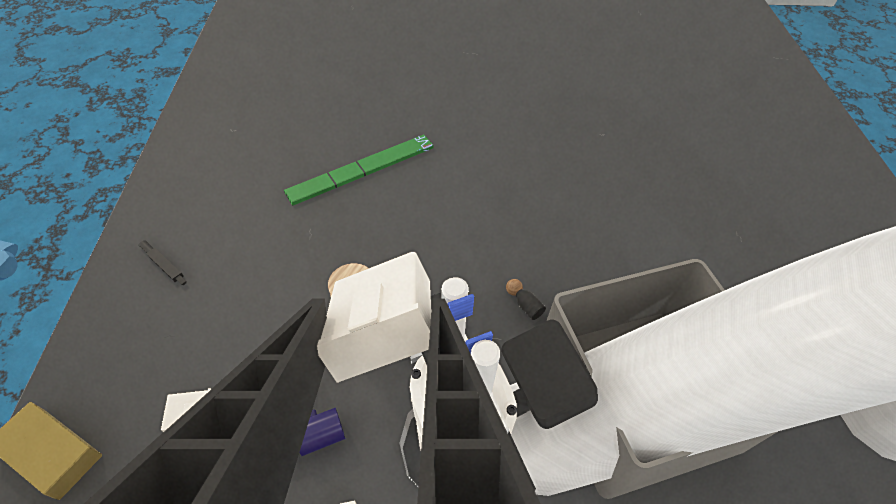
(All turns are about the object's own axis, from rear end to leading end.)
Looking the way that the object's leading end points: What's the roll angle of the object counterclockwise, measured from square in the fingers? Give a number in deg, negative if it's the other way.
22
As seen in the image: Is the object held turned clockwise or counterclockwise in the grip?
Counterclockwise
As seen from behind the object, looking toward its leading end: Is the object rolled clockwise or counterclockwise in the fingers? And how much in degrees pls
Counterclockwise, 22°
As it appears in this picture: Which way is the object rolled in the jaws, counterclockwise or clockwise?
Counterclockwise
